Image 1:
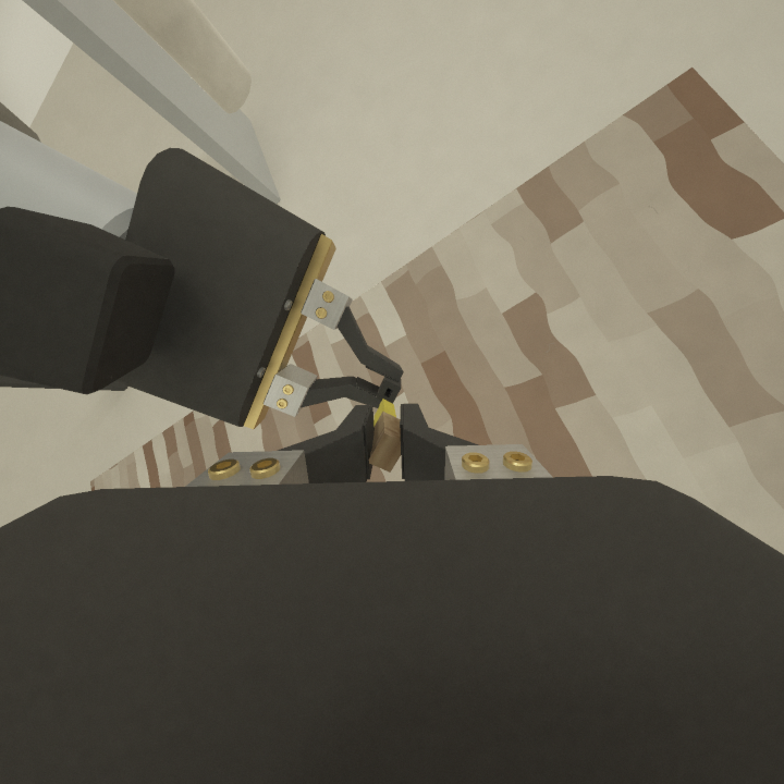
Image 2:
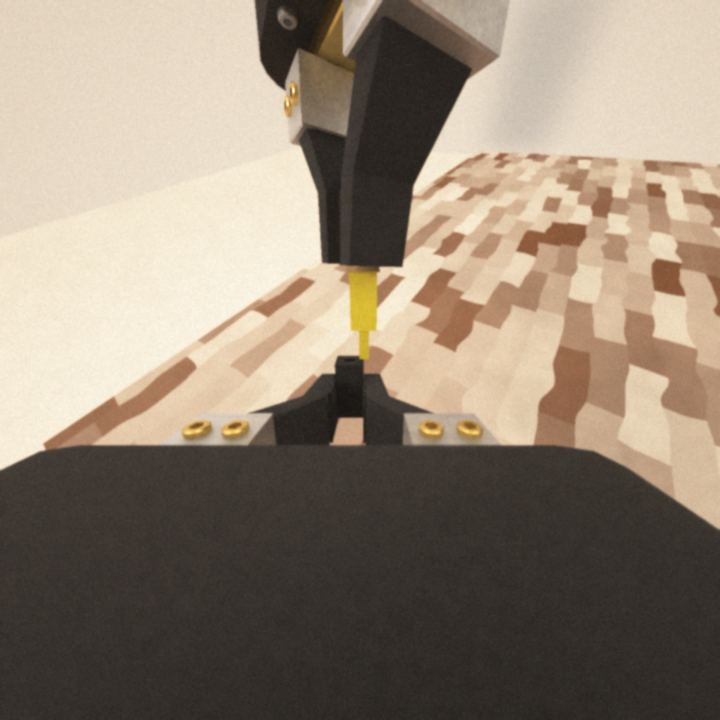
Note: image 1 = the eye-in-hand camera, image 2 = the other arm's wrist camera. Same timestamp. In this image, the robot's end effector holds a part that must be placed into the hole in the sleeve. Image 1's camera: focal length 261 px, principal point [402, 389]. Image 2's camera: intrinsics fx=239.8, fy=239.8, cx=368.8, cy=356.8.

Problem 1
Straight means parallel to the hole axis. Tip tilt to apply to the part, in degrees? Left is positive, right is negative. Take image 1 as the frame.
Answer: -5°
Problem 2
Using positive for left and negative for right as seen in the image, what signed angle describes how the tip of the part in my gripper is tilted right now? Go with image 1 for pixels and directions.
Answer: 5°
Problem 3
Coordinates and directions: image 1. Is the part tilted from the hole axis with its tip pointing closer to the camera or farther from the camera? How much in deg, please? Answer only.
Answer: 1° closer
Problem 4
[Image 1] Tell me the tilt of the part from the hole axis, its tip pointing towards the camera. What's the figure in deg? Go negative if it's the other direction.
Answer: 1
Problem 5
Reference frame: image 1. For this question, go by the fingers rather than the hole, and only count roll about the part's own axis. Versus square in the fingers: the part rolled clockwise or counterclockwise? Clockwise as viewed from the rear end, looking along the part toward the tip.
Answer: clockwise
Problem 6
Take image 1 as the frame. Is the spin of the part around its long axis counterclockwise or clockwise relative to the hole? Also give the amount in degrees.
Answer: Hard to tell from this view: somewhere between 26° clockwise and 9° counterclockwise. A closer look or another angle would help.
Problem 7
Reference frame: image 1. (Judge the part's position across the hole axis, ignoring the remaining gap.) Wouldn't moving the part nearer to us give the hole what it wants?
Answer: Yes
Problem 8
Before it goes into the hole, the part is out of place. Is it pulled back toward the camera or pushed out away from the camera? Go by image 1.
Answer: Pushed out
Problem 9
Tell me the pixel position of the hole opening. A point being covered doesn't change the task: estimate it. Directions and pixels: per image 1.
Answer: [388, 392]
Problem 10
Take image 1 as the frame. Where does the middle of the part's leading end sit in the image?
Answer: [383, 402]
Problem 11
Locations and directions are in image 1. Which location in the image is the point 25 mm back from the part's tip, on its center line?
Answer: [384, 421]
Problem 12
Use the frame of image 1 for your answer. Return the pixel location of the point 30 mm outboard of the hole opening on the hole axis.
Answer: [385, 411]
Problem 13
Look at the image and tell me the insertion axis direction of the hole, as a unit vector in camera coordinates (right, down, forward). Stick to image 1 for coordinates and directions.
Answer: [-0.01, -0.23, 0.97]
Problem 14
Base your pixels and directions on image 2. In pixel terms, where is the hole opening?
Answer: [349, 359]
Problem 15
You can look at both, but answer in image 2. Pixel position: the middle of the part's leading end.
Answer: [364, 358]
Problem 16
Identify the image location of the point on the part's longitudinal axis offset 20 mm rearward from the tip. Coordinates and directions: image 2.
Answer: [363, 305]
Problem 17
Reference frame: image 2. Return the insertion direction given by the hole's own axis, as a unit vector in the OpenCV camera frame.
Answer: [0.00, 0.93, 0.38]
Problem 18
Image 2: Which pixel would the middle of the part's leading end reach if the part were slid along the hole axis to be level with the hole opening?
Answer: [364, 360]
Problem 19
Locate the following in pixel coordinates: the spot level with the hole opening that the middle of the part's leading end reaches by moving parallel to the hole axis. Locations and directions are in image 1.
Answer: [383, 402]
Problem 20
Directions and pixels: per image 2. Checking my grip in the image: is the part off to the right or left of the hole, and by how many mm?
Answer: Right, 6 mm
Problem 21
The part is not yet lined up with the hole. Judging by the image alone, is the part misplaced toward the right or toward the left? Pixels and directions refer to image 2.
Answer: Toward the right
